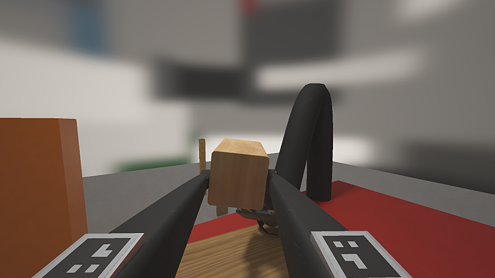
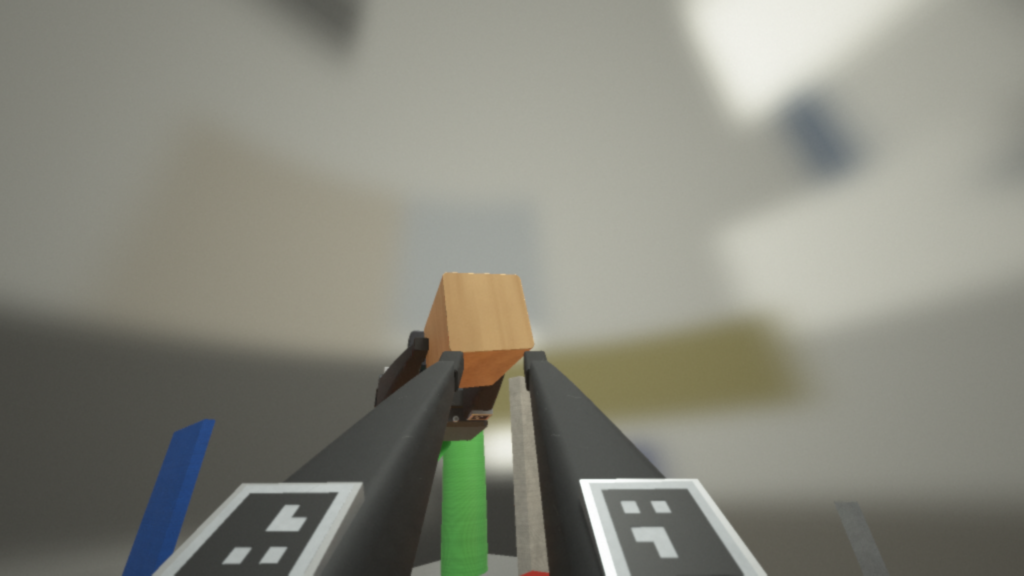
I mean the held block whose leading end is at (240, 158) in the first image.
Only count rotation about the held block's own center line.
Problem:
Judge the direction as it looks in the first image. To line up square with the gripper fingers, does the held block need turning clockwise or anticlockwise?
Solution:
anticlockwise
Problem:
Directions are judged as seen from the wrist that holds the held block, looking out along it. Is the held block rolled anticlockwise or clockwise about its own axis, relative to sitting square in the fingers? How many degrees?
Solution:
clockwise, 7 degrees
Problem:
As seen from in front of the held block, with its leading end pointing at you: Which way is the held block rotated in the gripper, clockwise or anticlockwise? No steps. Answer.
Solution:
anticlockwise
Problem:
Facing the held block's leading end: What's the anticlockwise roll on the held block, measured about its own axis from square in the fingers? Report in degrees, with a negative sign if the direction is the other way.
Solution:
7
